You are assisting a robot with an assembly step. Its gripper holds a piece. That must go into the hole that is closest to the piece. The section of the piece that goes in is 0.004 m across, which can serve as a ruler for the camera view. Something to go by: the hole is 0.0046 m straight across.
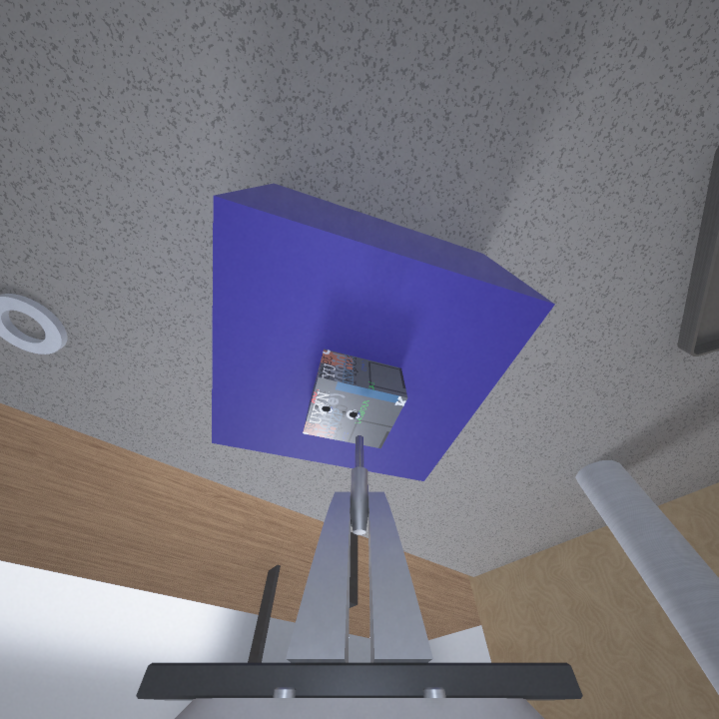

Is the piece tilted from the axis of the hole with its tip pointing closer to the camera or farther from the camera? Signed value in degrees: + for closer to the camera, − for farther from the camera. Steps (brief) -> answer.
If it were straight, the piece would be seen about 50° from end-on
It's seen about 54° from end-on
Its back end leans 54 - 50 = 4° farther from the camera, so its tip points closer to the camera
=> 4

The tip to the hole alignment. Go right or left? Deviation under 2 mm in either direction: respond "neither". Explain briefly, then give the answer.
Tip at x=359, y=437, hole at x=353, y=414
Gap along the axis ≈ 13.1 mm
Pushed straight in, it lands at x=359, y=417
Its miss has a component of 6.1 px right
Scale that way ≈ 1.9 px/mm
Offset = 6.1 / 1.9 = 3.2 mm
=> left

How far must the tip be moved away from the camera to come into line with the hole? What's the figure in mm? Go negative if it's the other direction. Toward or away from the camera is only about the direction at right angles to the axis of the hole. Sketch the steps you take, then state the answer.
Tip at x=359, y=437, hole at x=353, y=414
Gap along the axis ≈ 13.1 mm
Pushed straight in, it lands at x=359, y=417
Its miss has a component of 2.6 px farther from the camera
Scale that way ≈ 1.35 px/mm
Offset = 2.6 / 1.35 = 1.9 mm
=> -1.9
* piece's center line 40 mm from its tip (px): x=359, y=525
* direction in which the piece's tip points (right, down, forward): [0.00, -0.63, 0.78]
